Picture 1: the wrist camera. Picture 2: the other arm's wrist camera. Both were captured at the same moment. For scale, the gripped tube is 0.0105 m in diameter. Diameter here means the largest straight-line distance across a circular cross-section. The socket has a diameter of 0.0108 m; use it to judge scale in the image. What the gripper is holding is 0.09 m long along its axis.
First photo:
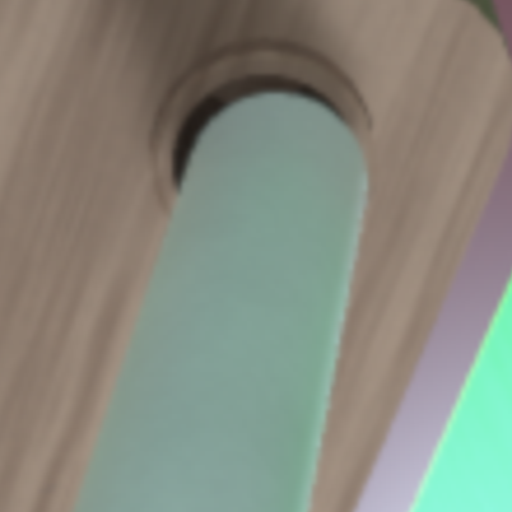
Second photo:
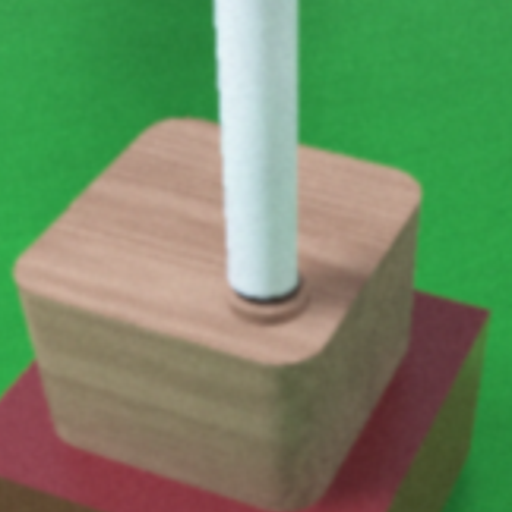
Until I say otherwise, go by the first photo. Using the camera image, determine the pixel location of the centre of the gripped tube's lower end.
[277, 181]

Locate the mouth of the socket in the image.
[263, 164]

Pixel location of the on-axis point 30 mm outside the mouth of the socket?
[280, 357]

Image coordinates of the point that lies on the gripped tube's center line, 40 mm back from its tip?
[207, 454]

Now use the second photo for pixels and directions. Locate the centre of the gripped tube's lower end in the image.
[263, 278]

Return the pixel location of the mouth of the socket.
[267, 284]

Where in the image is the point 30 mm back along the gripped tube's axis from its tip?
[258, 85]

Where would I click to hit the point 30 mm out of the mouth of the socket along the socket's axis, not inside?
[259, 106]

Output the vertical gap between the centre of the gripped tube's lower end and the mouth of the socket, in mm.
1.8 mm

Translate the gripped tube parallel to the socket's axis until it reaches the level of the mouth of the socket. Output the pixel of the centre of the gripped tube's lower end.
[264, 287]

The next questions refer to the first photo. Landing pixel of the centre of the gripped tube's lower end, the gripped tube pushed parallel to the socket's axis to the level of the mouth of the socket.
[276, 171]

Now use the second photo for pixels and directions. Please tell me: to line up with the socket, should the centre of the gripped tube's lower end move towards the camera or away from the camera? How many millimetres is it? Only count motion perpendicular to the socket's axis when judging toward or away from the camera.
away, 0.7 mm

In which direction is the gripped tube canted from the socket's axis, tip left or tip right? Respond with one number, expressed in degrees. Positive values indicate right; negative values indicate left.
-1

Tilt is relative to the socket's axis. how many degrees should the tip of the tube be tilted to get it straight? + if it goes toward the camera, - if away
-7°

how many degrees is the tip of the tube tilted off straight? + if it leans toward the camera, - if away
+7°
